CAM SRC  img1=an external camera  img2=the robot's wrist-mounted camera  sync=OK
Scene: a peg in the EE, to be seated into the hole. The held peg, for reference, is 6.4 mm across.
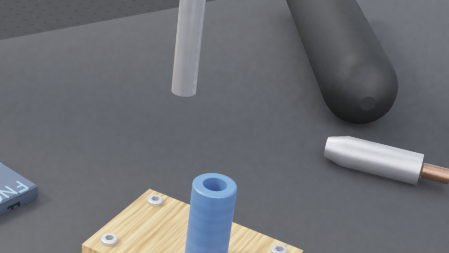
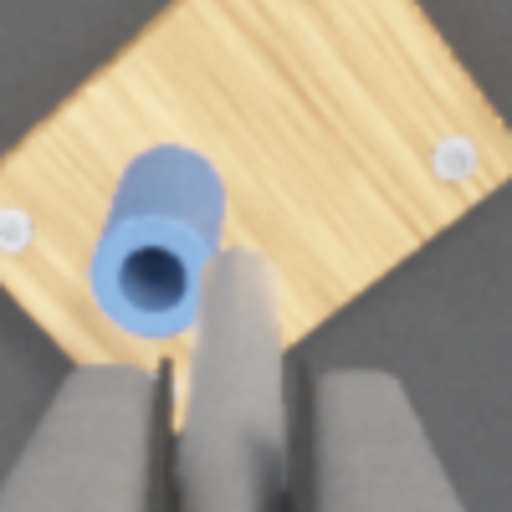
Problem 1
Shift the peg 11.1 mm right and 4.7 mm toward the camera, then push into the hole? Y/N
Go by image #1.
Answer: Yes. It's already straight, so go ahead.
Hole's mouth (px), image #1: (215, 184)
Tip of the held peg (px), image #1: (183, 91)
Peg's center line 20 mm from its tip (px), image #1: (190, 19)
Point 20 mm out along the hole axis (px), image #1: (223, 119)
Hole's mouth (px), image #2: (152, 279)
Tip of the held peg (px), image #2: (238, 286)
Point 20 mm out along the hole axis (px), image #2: (134, 361)
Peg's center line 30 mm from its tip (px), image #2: (231, 457)
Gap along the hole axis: 24.4 mm
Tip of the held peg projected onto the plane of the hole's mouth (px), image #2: (245, 194)
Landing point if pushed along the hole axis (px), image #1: (175, 170)

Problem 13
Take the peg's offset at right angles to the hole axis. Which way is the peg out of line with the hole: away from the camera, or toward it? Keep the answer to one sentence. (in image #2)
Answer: It is out of line toward the camera.

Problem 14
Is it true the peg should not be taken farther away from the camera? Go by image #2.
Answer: No
